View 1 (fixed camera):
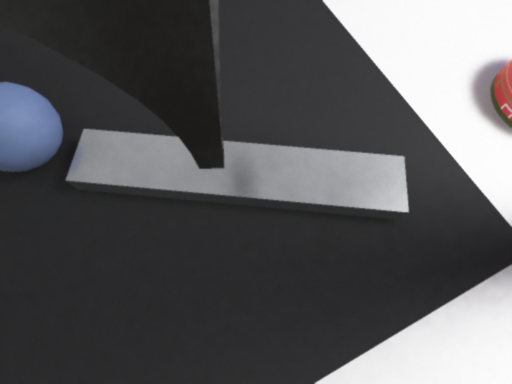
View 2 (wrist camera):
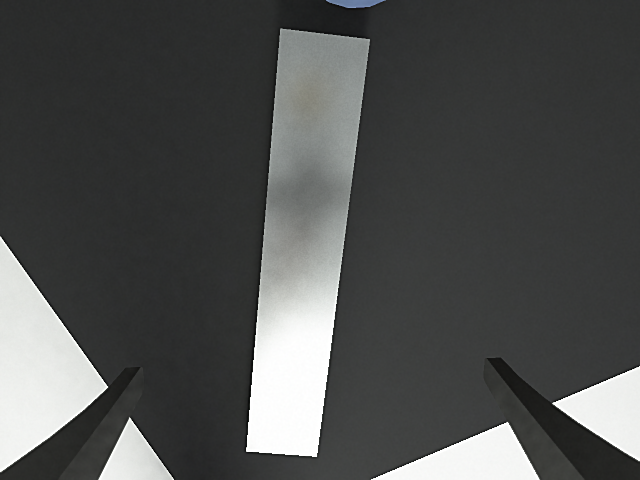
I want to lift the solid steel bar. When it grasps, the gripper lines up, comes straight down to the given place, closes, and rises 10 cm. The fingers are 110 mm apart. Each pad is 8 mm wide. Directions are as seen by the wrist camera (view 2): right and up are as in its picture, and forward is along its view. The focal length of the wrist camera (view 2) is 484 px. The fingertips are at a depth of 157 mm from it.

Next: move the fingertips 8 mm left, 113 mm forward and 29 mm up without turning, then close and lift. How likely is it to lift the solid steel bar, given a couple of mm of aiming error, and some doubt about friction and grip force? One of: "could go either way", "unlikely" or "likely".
could go either way
